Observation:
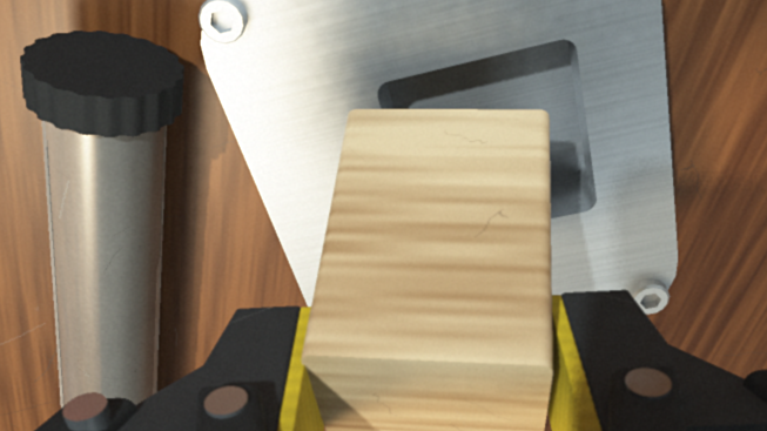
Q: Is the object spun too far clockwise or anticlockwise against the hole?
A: clockwise
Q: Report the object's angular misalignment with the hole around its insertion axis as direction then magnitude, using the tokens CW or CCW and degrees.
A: CW 11
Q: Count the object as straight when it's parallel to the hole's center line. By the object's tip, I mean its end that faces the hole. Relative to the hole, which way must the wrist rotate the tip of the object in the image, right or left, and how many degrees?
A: Left, 6 degrees
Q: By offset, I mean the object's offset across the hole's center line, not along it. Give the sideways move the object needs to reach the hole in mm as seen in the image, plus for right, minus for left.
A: +7 mm
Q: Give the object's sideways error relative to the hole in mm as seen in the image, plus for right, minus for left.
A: -7 mm
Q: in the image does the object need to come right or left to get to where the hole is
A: right
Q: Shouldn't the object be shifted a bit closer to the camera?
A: Yes
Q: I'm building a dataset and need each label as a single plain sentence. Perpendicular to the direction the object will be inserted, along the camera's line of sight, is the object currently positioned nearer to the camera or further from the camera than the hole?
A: It is positioned further from the camera.
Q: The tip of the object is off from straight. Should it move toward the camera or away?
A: away
